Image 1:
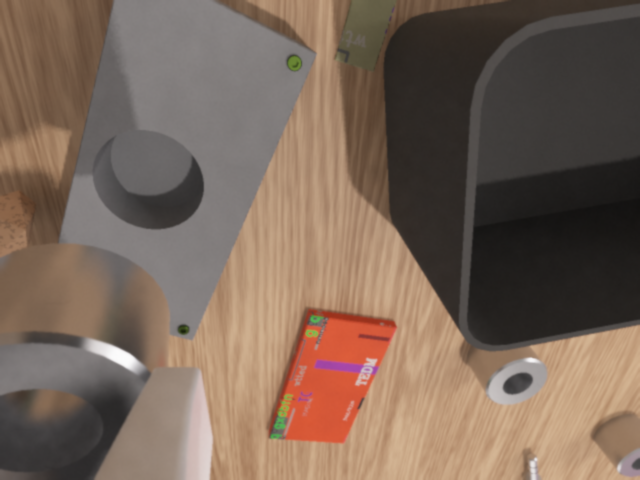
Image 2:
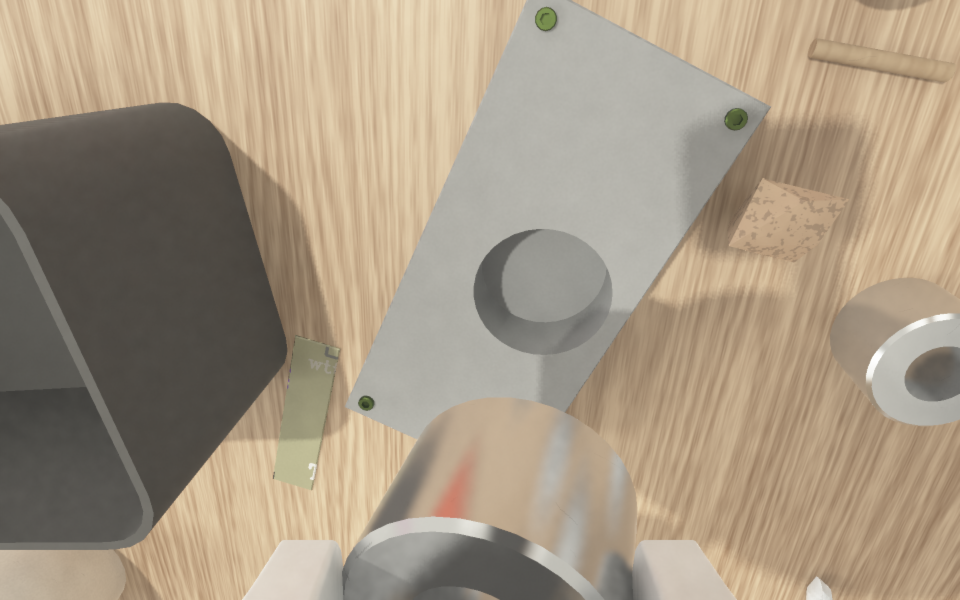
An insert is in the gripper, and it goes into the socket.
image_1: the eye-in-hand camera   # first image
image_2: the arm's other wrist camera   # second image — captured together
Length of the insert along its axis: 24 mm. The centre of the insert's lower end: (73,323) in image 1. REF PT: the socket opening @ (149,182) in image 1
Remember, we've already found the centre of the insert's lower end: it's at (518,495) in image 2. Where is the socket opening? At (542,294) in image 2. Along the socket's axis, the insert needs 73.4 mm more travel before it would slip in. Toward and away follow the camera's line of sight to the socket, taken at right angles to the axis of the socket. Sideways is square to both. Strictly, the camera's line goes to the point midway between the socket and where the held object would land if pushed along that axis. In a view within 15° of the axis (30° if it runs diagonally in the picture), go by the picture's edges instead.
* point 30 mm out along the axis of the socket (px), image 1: (125,221)
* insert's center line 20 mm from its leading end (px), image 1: (44,408)
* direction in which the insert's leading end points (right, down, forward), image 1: [-0.28, -0.46, 0.84]
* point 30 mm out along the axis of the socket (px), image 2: (538,352)
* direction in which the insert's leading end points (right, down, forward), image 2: [0.27, -0.41, 0.87]
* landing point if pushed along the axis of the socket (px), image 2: (534,294)
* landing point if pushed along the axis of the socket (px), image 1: (155,182)
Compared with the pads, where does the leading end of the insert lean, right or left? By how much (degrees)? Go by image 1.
left, 16 deg
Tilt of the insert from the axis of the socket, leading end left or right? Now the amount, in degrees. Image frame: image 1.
left, 7 deg
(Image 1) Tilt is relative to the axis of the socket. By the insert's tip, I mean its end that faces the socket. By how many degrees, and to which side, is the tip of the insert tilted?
7° to the left
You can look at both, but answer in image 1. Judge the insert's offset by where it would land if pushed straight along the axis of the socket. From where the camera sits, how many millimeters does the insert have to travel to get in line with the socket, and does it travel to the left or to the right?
1.6 mm, to the left
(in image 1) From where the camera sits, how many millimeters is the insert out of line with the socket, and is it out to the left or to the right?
1.6 mm, to the right
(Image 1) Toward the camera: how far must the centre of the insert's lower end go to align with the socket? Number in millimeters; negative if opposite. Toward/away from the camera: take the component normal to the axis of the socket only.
-1.2
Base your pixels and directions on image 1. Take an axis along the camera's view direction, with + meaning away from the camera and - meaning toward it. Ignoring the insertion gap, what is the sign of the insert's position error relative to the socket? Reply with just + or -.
-
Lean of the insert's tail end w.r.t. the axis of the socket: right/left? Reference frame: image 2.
left
